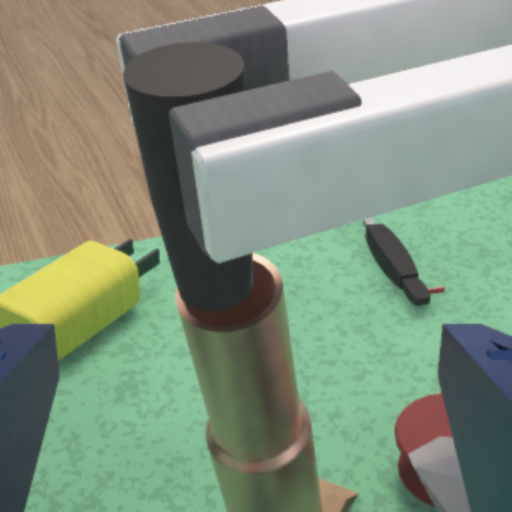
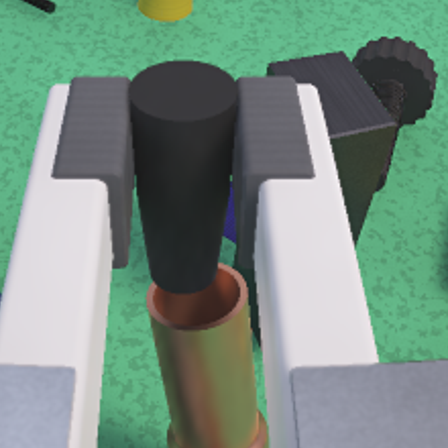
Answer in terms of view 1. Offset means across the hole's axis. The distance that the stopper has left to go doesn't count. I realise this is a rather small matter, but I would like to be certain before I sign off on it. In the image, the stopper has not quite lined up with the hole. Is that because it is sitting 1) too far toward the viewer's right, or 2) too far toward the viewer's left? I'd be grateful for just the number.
2
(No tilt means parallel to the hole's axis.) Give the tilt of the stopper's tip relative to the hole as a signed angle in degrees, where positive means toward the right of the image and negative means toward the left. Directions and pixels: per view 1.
-3°
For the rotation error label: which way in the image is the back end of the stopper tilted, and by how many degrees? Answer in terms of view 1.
Right, 3°
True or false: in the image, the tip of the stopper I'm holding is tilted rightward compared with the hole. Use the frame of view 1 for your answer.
False
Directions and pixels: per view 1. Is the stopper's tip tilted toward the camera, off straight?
Yes.
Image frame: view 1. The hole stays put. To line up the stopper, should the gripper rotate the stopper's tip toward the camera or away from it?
Rotate the tip 7° away from the camera.
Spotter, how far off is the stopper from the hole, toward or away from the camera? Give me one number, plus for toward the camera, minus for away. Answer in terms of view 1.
+2.7 mm
